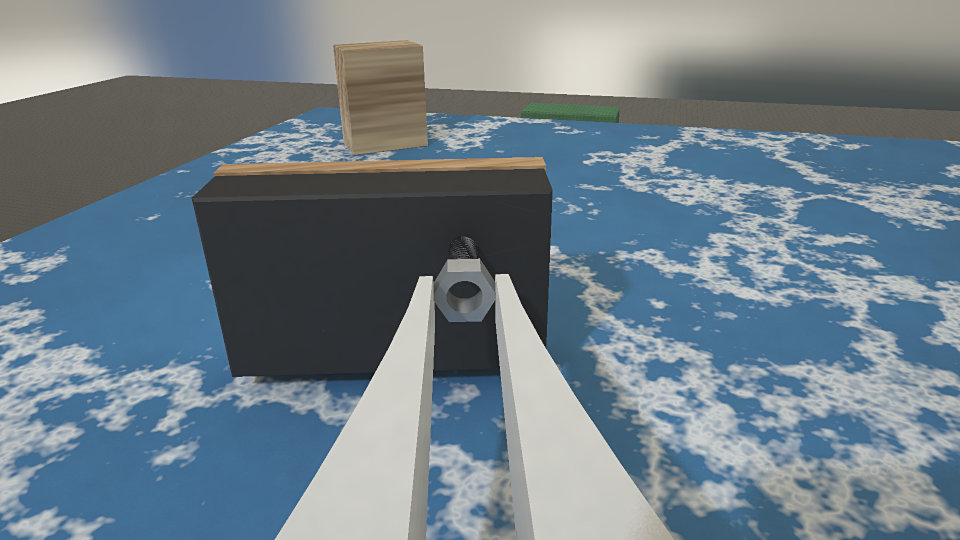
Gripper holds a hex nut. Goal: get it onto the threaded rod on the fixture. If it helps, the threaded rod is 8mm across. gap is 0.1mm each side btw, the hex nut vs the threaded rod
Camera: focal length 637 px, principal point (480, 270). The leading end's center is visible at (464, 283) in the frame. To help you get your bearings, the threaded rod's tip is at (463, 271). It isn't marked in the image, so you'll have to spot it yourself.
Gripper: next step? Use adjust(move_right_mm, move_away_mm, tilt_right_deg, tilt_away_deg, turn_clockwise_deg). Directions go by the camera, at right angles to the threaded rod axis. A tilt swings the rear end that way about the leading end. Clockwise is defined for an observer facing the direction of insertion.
adjust(0.0, 0.1, 0, 0, 0)
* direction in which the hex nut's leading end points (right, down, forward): [-0.03, -0.44, 0.90]
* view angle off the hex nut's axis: 28 deg
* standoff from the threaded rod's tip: 0.62 cm
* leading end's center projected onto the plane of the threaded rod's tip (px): (464, 271)
